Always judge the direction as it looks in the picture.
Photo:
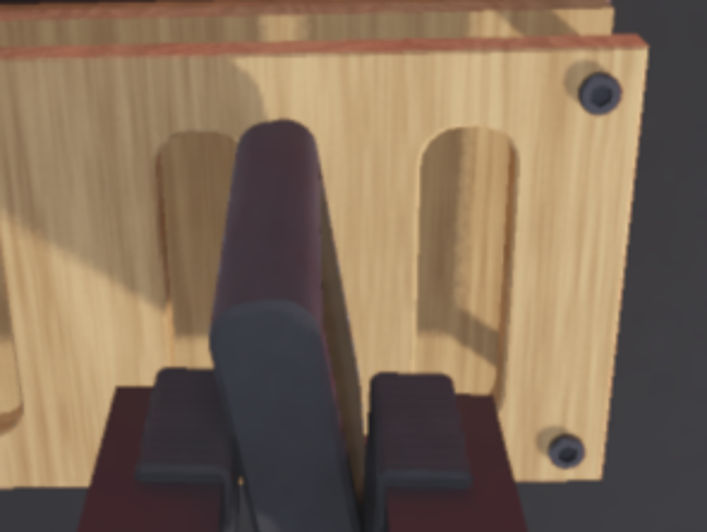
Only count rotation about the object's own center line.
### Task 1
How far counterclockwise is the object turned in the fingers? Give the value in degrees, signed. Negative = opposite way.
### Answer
12
